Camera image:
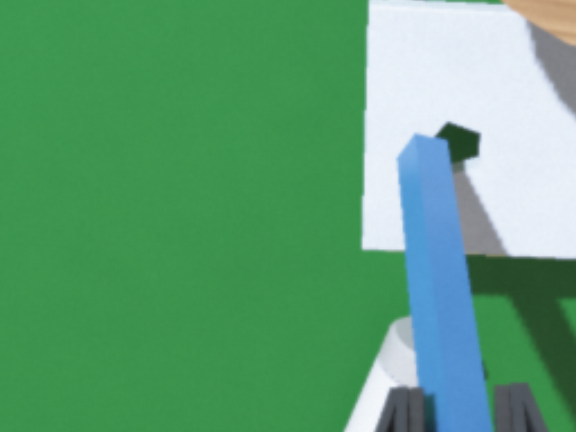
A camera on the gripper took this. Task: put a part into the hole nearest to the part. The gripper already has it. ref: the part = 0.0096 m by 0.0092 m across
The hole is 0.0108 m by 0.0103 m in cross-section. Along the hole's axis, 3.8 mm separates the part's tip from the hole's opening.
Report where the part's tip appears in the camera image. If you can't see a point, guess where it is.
x=424, y=156

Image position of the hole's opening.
x=455, y=149

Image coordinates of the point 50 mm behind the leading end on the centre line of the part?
x=444, y=315

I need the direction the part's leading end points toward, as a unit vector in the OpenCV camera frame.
[-0.09, -0.59, 0.80]

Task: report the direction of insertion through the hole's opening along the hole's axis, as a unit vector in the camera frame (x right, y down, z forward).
[-0.02, -0.53, 0.85]

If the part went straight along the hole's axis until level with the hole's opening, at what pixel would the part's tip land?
x=424, y=147

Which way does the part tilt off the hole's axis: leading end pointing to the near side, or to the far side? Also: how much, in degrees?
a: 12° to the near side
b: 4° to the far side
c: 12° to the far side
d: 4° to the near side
d

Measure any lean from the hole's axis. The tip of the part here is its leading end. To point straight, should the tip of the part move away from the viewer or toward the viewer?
away

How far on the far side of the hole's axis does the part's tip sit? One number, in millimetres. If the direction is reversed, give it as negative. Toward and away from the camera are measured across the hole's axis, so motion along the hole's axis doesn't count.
-0.3

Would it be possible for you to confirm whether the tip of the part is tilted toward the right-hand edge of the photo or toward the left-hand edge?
It is tilted toward the left-hand edge.

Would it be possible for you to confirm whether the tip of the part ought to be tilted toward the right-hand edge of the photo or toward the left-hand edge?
It ought to be tilted toward the right-hand edge.

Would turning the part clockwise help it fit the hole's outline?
Yes.

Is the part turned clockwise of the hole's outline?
No.

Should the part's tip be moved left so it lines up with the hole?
No
